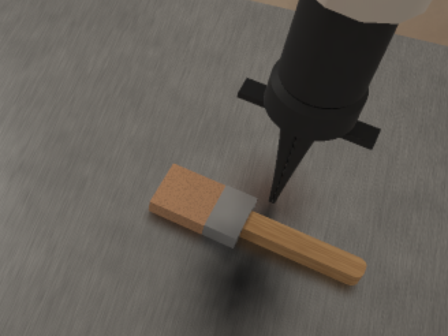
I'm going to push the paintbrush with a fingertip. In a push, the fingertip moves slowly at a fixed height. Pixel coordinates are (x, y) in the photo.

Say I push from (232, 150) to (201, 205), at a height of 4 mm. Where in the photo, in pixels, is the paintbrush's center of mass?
(241, 221)

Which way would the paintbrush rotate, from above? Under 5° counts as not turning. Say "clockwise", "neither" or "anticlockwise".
anticlockwise
